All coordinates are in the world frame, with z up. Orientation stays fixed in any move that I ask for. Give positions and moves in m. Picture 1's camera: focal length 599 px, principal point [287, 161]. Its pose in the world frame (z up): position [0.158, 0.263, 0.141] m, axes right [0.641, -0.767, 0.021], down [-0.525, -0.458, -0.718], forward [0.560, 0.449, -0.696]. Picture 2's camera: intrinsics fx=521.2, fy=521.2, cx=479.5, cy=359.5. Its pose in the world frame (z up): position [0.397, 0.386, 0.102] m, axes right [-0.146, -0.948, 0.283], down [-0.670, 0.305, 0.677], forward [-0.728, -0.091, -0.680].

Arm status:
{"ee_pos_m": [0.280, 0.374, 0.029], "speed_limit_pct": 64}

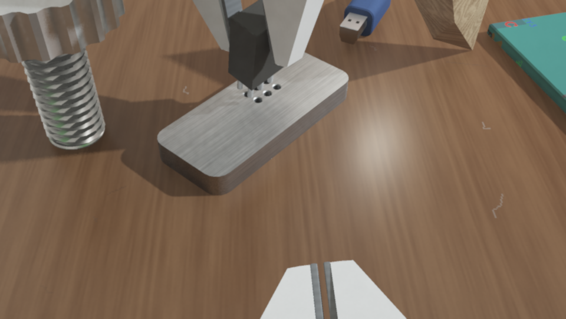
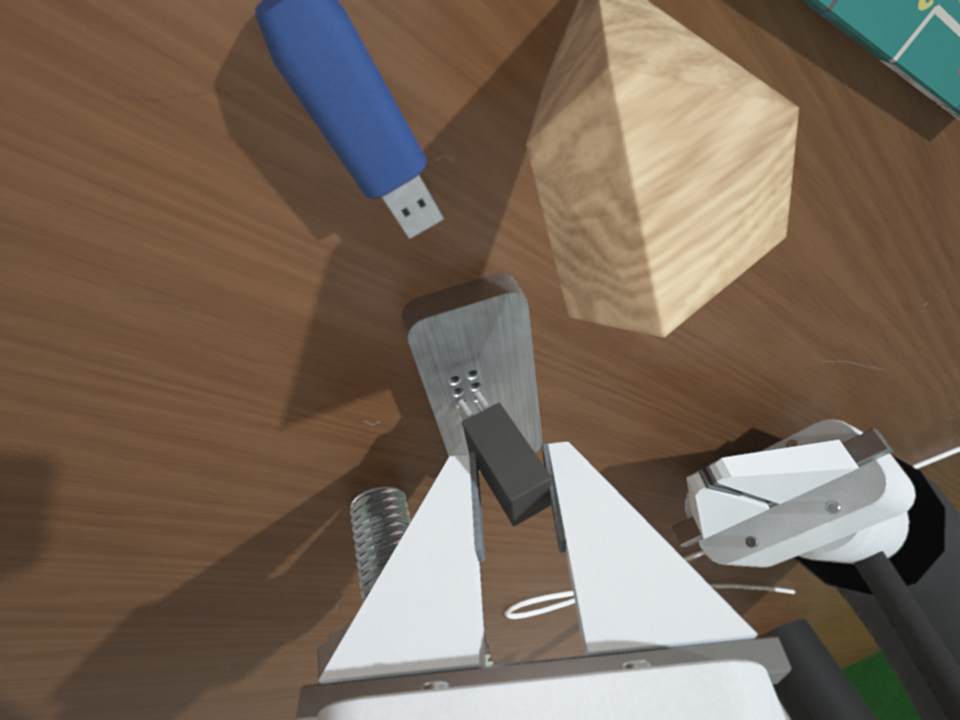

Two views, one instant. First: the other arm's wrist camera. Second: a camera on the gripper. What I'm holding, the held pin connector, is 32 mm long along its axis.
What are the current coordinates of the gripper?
[0.280, 0.374, 0.029]

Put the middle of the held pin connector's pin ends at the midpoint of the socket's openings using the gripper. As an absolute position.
[0.283, 0.373, 0.025]
